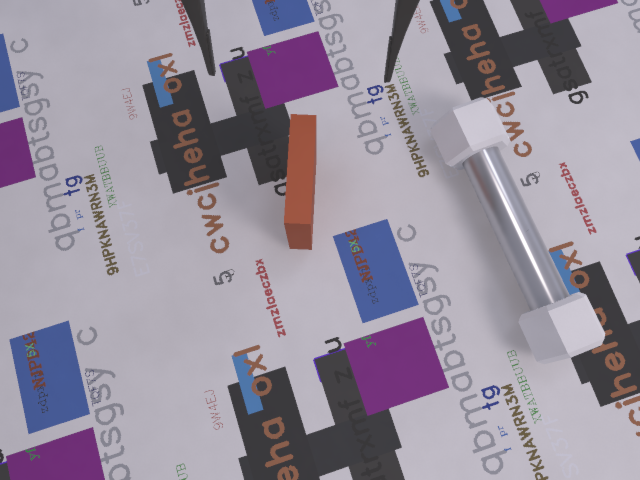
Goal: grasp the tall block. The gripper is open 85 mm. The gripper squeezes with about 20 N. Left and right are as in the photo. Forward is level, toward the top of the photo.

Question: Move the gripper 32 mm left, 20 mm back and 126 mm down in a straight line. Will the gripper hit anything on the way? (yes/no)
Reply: yes
